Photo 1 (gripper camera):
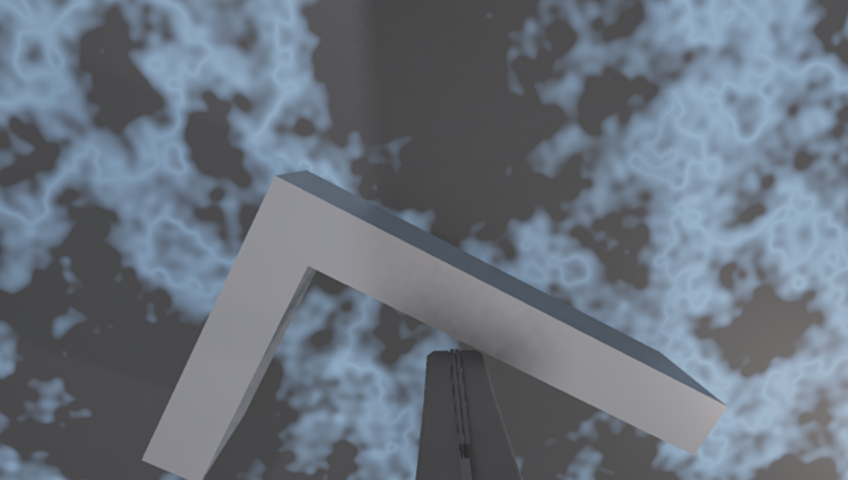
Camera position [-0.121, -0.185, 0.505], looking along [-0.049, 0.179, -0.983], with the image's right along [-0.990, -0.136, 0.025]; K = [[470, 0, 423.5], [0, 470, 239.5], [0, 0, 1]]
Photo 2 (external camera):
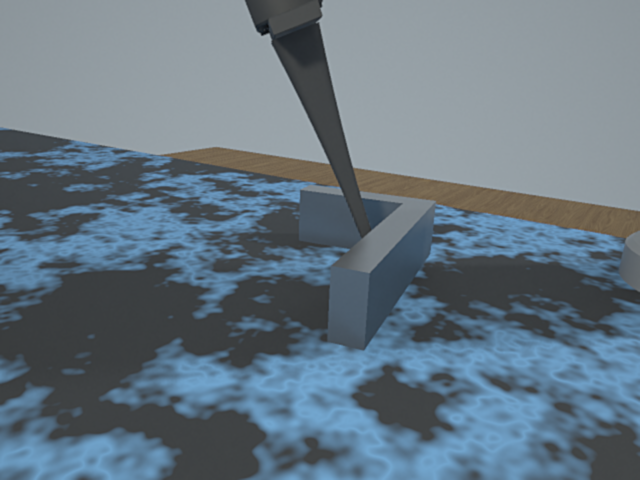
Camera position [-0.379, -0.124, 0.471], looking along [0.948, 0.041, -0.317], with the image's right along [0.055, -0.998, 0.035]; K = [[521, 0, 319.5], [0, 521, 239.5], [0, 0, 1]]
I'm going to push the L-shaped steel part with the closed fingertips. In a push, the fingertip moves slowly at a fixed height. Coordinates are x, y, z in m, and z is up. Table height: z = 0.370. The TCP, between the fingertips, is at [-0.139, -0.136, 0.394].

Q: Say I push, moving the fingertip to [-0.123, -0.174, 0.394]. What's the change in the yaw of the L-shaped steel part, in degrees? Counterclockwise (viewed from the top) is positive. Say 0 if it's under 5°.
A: 29

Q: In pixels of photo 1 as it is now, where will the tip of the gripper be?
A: [412, 199]

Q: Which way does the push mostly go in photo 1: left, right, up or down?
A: up

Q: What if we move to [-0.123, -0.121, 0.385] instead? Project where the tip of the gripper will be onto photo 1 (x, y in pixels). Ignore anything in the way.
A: [386, 385]

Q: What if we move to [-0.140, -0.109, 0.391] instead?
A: [443, 445]

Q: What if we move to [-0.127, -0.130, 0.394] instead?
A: [403, 373]
